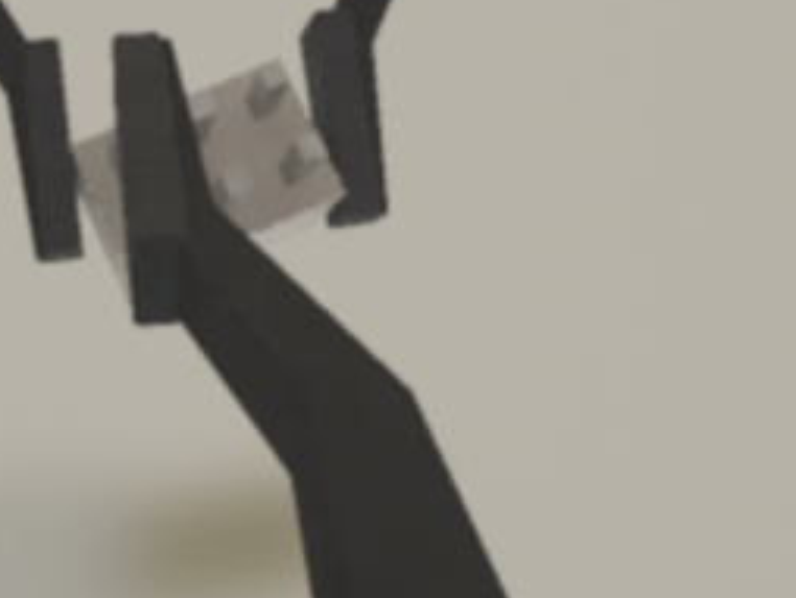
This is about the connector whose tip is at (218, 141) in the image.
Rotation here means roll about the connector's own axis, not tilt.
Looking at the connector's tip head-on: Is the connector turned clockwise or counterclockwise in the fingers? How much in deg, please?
counterclockwise, 17 degrees
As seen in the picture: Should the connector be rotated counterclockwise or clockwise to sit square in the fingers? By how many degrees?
clockwise, 17 degrees
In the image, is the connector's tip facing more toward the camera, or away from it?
toward
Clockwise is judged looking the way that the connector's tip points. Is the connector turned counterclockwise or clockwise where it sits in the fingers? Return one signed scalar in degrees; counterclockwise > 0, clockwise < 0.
-17
